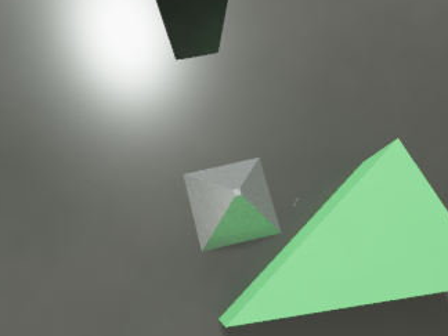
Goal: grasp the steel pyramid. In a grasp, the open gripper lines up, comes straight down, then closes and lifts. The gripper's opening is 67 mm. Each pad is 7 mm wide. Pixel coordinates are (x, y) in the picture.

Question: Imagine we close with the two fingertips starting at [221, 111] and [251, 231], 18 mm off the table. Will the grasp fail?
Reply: Yes
